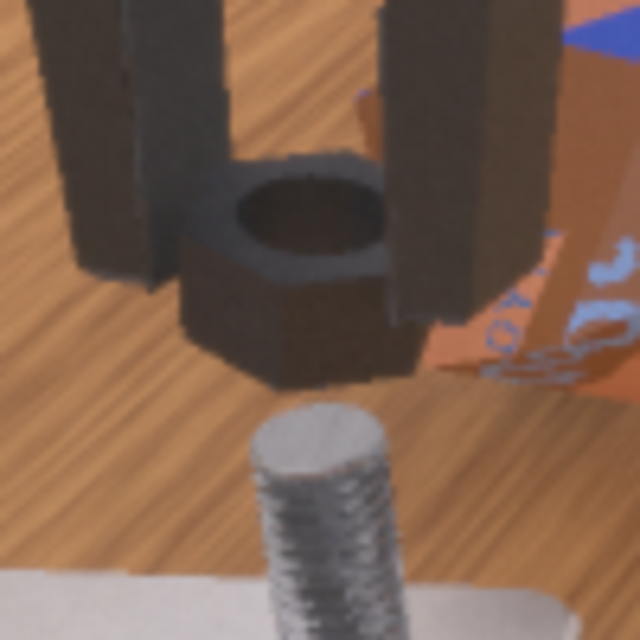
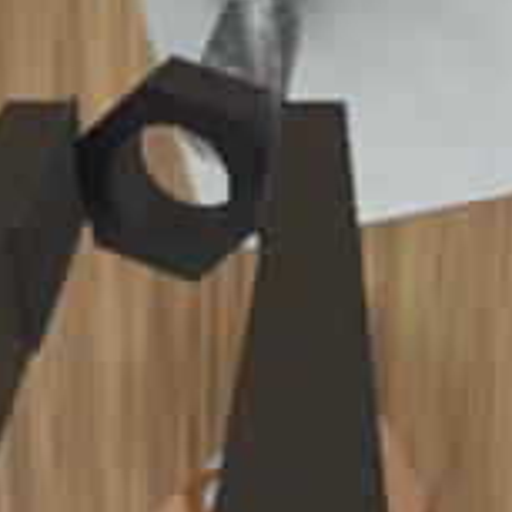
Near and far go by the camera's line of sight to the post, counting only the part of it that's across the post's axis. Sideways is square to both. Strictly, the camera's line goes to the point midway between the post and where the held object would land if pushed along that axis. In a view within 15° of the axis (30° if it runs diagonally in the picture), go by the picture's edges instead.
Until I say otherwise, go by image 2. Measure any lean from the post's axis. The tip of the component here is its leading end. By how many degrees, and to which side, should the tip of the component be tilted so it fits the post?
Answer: 9° to the left
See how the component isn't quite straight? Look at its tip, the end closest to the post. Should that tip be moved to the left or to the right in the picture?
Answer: Left
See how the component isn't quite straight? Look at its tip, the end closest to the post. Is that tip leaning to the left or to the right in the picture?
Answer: Right
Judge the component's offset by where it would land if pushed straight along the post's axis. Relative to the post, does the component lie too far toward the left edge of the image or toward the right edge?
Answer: It lies too far toward the left edge.
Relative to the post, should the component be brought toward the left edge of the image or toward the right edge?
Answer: It should be brought toward the right edge.
